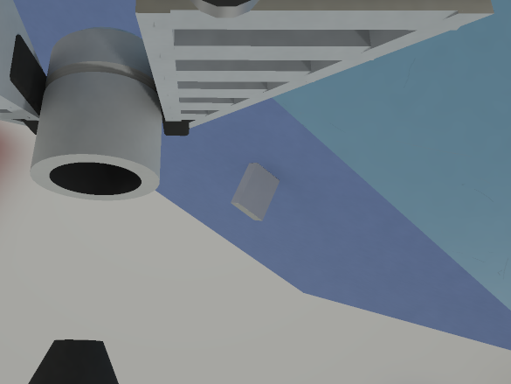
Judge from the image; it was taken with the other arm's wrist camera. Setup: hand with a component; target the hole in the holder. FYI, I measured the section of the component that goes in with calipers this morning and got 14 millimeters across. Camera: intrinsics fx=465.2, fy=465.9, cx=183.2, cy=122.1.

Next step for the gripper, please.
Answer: It's lined up and straight, so push it straight in.

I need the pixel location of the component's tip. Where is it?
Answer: (78, 341)

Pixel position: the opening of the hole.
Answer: (95, 180)

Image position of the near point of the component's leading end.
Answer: (79, 339)

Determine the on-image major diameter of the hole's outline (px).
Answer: 92 px

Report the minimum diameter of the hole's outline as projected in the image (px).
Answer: 32 px

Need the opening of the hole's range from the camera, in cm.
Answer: 7.5 cm

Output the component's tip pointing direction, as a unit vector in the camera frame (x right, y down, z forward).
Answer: [0.01, -0.88, 0.47]

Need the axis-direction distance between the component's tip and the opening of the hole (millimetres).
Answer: 22.9 mm

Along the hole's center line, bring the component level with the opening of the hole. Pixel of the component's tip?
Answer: (95, 180)
